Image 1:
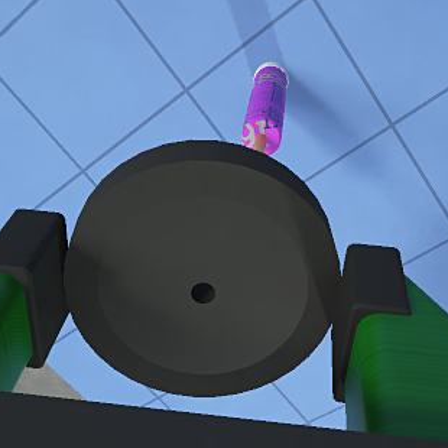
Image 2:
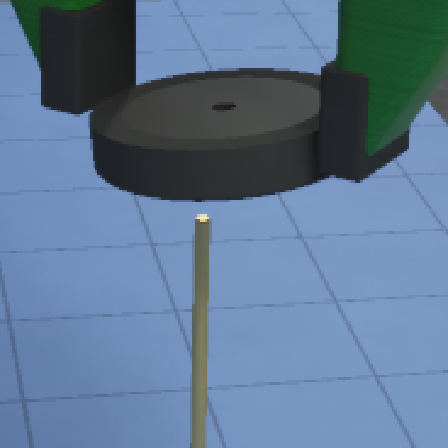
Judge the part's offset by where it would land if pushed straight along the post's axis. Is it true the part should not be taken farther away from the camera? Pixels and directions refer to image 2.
No
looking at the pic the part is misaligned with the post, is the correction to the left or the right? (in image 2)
to the left
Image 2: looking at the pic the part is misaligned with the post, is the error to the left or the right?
to the right
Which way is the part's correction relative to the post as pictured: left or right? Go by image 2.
Left
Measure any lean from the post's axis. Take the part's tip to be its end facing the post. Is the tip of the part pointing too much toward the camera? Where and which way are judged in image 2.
Yes
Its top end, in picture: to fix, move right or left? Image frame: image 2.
right
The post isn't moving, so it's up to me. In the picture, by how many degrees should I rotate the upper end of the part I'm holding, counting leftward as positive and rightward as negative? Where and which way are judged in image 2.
-6°
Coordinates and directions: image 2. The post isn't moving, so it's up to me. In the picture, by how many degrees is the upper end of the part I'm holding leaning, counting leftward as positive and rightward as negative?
6°
